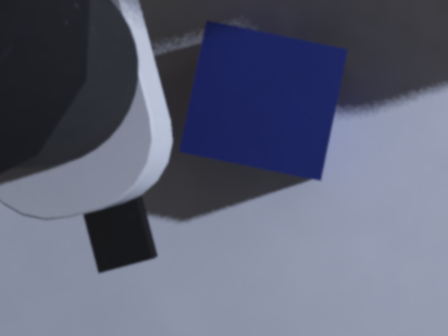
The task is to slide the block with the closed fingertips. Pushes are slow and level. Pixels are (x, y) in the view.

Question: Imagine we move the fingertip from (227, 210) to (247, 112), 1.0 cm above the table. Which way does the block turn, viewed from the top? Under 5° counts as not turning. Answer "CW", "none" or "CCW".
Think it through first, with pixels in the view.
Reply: In the view, it goes mostly up.
The center of mass is at (266, 104).
The push's line passes left of the center of mass.
Pushing up, left of the center of mass, turns it clockwise.
Answer: CW
